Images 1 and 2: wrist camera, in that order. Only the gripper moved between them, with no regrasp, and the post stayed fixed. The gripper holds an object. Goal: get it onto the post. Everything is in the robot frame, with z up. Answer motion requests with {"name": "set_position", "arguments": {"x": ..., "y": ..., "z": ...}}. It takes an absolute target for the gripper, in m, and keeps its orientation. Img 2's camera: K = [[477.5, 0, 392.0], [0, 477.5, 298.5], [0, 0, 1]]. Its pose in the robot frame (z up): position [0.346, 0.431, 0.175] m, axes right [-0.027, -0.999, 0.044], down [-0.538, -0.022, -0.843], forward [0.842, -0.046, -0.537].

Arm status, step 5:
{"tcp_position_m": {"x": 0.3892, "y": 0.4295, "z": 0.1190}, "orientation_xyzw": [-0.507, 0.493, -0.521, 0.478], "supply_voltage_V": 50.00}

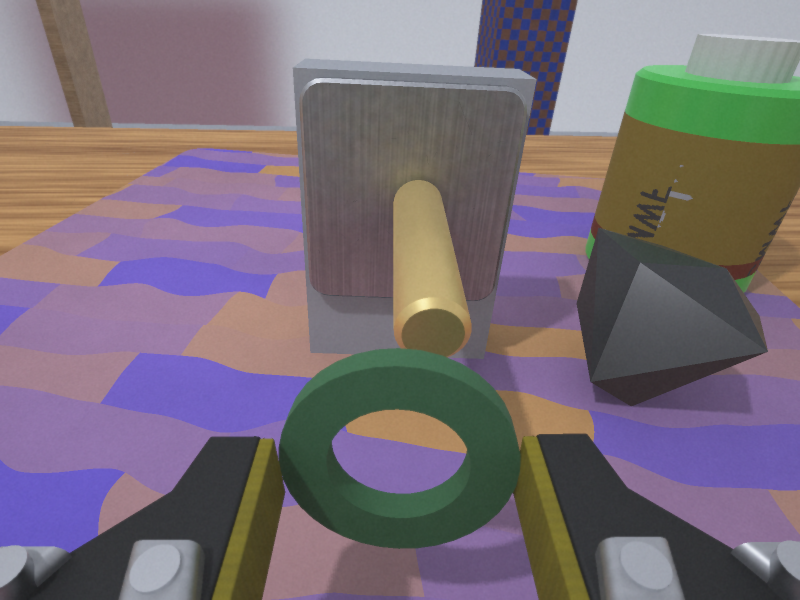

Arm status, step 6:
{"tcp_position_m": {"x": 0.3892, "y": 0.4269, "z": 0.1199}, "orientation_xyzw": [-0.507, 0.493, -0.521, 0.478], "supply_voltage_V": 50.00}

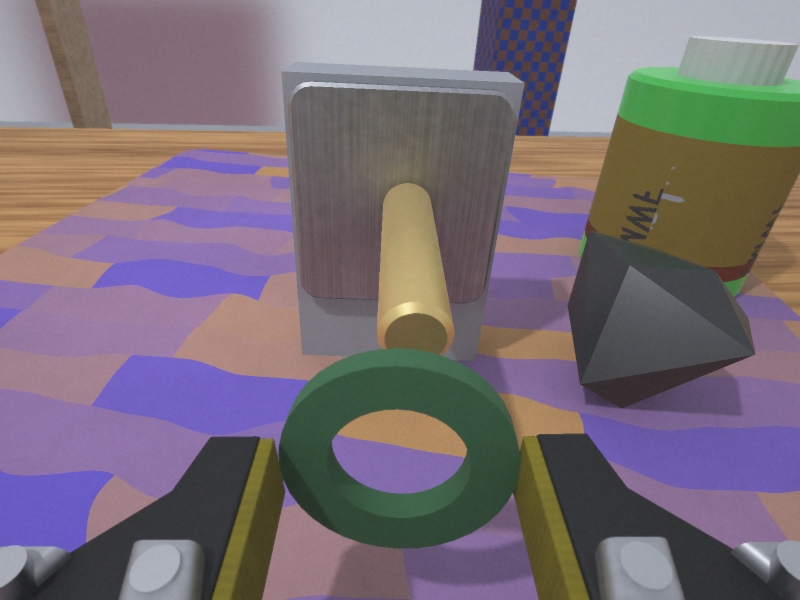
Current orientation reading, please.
[-0.507, 0.493, -0.521, 0.478]

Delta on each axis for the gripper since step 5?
{"x": 0.0000, "y": -0.0026, "z": 0.0009}

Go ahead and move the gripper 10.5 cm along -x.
{"name": "set_position", "arguments": {"x": 0.2842, "y": 0.4269, "z": 0.1199}}
